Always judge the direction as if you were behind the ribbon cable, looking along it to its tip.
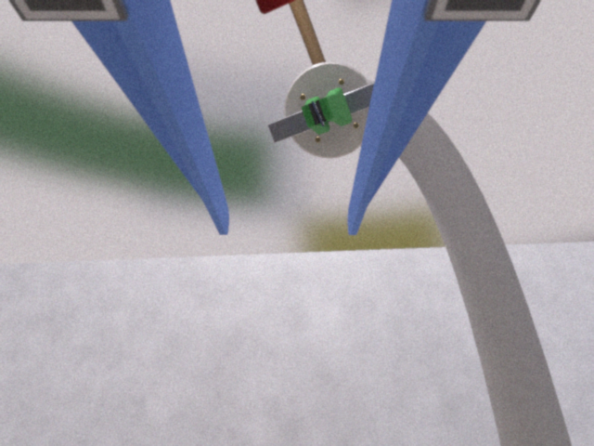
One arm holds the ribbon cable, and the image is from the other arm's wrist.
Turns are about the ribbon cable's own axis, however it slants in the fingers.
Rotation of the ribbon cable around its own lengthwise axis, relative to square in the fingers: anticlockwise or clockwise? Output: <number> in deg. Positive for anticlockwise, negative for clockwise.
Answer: -4

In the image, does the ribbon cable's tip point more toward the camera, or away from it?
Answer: Toward
